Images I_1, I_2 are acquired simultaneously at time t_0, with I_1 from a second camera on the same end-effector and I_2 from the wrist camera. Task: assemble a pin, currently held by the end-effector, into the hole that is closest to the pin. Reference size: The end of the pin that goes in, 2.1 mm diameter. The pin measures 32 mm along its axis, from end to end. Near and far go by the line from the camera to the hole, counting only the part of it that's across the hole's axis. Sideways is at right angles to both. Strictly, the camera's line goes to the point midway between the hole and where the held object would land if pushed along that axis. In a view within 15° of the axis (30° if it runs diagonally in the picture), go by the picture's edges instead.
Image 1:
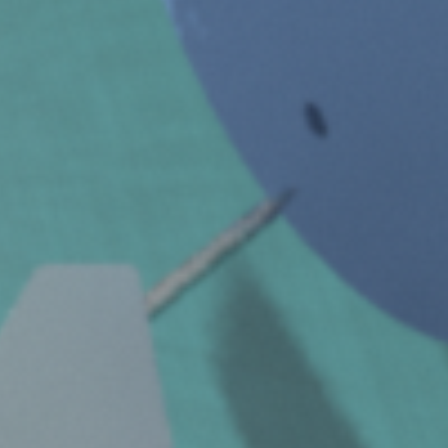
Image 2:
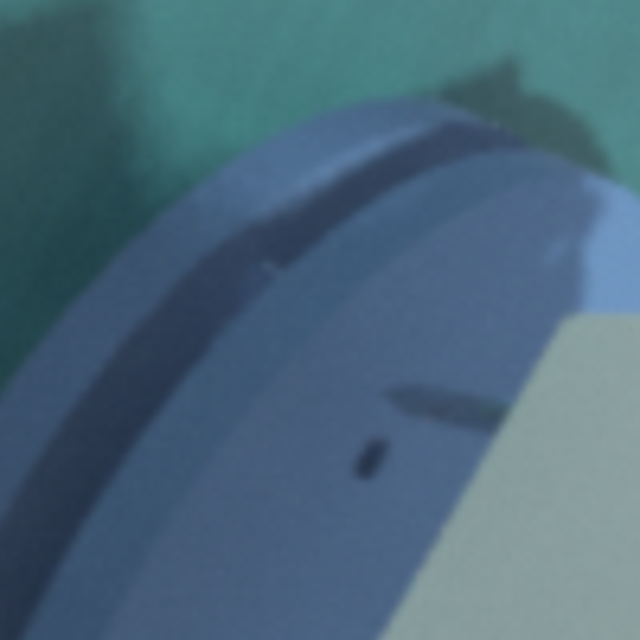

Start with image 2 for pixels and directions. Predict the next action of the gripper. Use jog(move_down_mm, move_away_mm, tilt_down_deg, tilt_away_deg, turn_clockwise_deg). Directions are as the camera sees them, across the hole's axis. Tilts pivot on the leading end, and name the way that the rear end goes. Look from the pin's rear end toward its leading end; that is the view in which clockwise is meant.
jog(3.8, 5.9, 11, 18, 0)
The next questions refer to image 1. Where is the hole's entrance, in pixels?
[314, 121]
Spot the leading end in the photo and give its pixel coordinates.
[296, 188]
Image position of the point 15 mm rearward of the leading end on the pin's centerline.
[160, 297]
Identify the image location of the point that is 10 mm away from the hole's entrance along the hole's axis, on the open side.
[217, 164]
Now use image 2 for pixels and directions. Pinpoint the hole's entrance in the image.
[372, 460]
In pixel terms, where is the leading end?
[382, 393]
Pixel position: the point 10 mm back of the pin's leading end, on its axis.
[488, 415]
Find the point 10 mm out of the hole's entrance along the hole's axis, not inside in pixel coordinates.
[486, 528]
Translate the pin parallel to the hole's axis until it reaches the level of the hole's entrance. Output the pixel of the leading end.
[364, 382]
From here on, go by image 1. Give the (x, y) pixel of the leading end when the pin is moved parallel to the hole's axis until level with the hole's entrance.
[310, 181]
